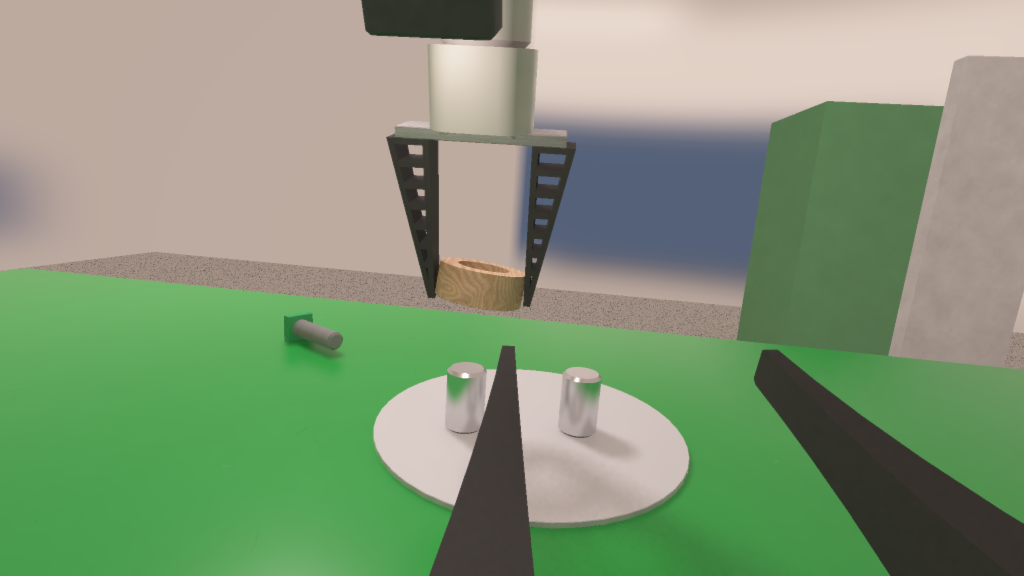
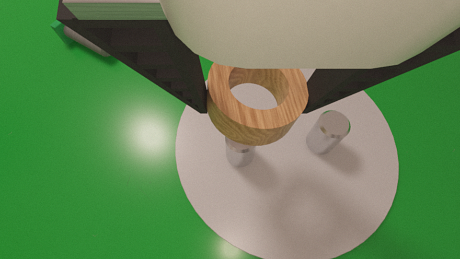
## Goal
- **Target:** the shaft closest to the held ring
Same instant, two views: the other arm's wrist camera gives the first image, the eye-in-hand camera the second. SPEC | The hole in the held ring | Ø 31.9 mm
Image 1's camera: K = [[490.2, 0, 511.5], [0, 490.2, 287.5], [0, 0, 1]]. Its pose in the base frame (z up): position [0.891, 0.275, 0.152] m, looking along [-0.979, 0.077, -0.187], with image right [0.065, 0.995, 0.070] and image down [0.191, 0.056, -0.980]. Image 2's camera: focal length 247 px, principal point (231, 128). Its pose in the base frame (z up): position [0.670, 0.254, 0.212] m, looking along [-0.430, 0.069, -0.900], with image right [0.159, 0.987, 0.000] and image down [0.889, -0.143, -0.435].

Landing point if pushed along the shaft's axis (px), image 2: (247, 135)
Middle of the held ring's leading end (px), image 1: (478, 299)
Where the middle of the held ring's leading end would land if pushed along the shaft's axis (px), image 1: (474, 368)
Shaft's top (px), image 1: (467, 367)
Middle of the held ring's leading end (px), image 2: (251, 104)
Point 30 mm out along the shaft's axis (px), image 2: (243, 117)
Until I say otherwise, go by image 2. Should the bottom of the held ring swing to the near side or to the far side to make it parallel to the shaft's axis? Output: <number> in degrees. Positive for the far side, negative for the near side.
3
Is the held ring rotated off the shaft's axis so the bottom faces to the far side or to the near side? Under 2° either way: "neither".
Near side
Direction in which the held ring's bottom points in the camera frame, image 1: [-0.19, 0.97, 0.16]
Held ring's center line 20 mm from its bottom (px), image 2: (258, 83)
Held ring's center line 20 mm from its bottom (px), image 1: (483, 267)
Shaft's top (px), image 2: (241, 136)
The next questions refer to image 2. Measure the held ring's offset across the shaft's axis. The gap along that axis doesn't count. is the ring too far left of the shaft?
no
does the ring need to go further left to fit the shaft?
yes
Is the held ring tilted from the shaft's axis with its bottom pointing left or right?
Left
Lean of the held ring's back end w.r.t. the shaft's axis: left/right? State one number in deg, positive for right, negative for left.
7
